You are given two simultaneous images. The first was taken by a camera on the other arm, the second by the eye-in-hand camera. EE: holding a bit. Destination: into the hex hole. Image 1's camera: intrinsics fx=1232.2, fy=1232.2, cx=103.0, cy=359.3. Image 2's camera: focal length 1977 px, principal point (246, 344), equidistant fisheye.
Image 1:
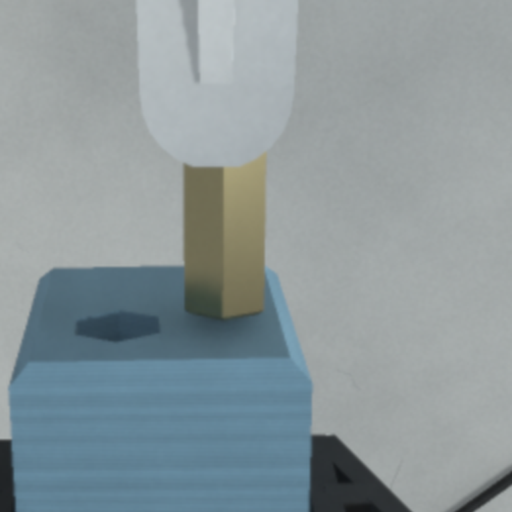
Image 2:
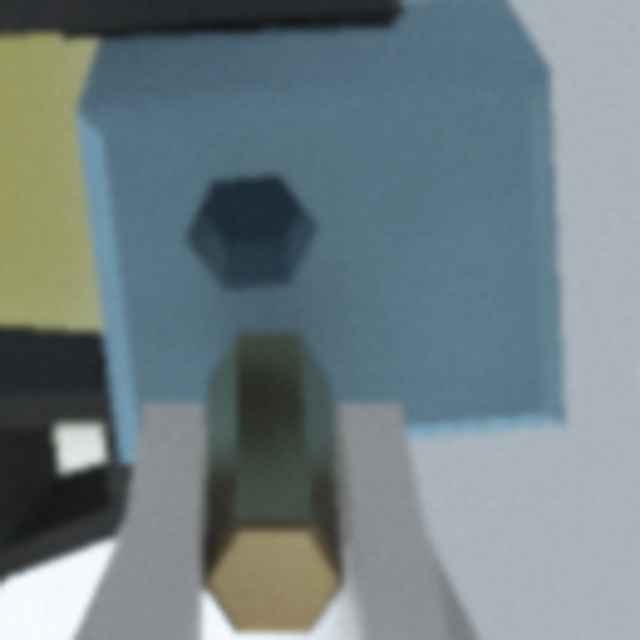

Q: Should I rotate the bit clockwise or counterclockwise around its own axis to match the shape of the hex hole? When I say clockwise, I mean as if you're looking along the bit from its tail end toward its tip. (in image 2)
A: Counterclockwise

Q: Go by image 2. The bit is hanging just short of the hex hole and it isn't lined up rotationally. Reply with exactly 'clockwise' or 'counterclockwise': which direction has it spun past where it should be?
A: clockwise

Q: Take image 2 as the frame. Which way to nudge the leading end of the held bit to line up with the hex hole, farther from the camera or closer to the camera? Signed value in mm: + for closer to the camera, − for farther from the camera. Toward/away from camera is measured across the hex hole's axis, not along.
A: 12

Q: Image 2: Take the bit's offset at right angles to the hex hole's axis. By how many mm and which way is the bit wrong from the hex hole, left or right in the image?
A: 1 mm right

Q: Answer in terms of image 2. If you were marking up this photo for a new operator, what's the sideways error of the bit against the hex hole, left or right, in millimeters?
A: Right, 1 mm

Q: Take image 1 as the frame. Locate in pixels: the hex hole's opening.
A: (117, 325)

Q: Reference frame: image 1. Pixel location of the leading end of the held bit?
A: (224, 308)

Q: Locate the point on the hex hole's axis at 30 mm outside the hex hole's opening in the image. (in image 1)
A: (108, 40)

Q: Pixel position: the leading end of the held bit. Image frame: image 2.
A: (268, 379)

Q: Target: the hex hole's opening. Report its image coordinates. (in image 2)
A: (251, 233)

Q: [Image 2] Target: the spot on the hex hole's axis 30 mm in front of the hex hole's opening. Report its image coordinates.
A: (252, 384)

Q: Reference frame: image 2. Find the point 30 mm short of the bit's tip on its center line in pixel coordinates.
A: (272, 558)

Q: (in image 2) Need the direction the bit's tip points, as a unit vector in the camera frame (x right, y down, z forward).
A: [0.00, -0.37, 0.93]

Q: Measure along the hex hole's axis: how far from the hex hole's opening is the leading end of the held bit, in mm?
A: 2 mm

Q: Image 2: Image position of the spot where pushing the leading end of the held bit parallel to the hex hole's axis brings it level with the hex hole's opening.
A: (267, 371)

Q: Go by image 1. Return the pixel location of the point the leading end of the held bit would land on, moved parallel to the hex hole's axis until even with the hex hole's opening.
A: (224, 322)
